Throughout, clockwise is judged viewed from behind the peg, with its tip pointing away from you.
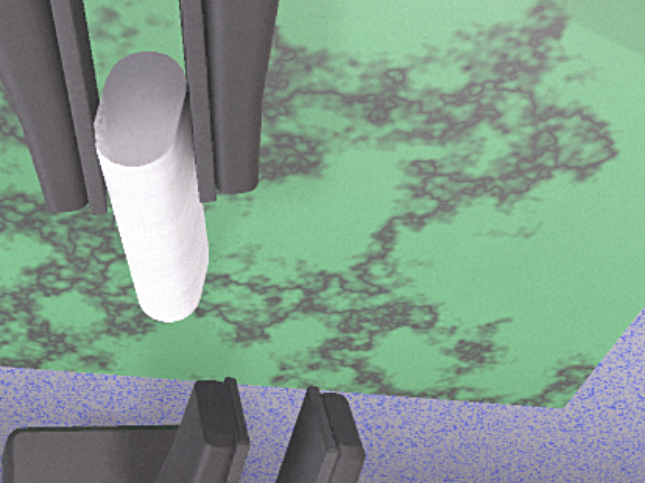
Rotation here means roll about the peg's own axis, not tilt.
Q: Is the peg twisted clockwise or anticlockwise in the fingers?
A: Clockwise
